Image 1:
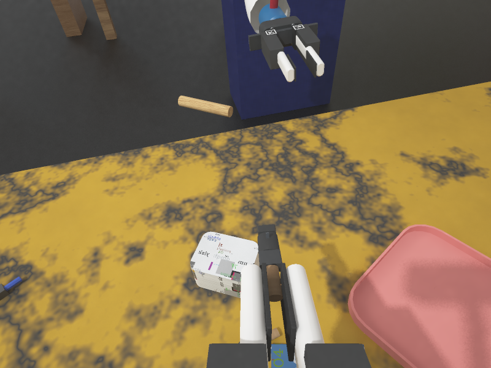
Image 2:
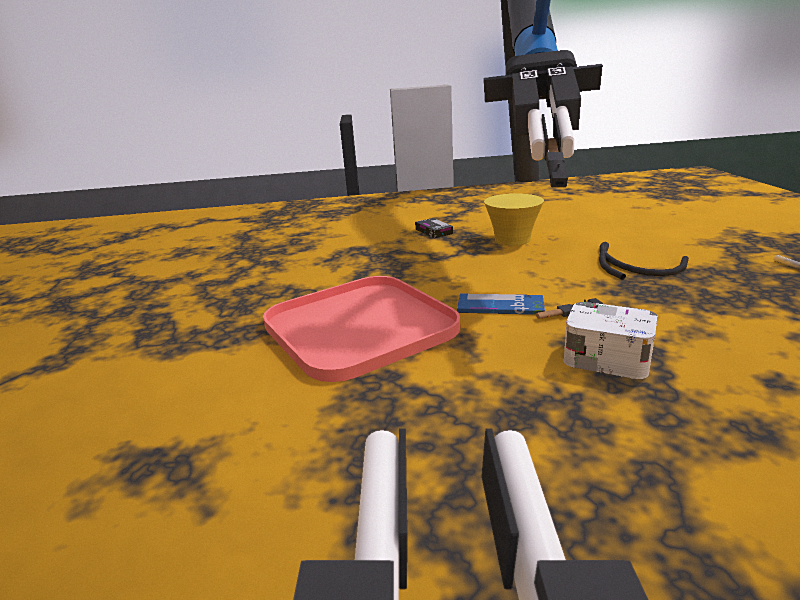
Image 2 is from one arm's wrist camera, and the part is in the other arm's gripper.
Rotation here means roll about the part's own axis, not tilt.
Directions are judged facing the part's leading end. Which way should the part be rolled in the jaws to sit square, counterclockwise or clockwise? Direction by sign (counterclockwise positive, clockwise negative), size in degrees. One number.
+6.0

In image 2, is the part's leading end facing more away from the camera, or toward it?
toward

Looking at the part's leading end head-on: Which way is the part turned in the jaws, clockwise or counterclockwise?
clockwise
